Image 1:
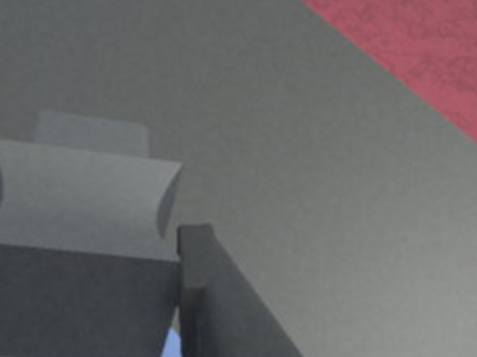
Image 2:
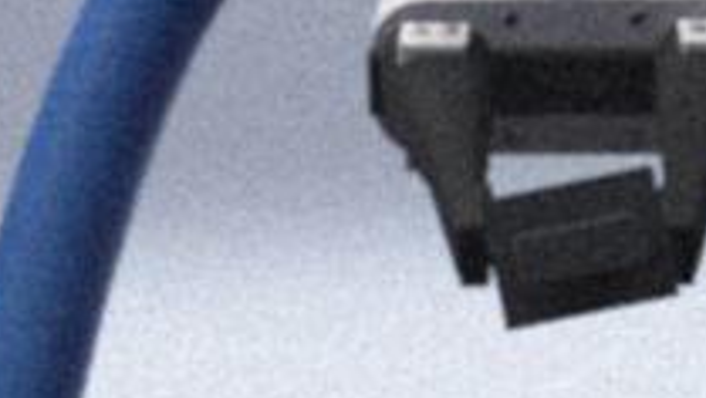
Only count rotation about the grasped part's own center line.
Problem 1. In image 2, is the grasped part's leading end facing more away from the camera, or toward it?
toward
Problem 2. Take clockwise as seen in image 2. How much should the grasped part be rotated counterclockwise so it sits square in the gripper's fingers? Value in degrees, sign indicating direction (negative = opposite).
-11
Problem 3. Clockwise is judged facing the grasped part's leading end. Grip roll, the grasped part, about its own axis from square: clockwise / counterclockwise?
counterclockwise
